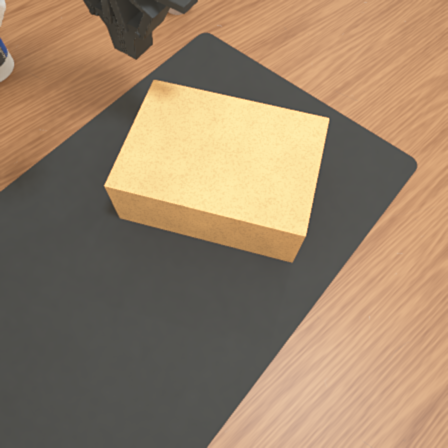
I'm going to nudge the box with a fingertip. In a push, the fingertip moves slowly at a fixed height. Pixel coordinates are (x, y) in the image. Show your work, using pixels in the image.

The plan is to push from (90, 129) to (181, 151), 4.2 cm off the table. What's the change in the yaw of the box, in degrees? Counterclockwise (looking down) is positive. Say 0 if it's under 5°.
Center of mass: (221, 169)
The line of the push goes through the center of mass.
That leaves almost no lever to turn it.
Answer: 0
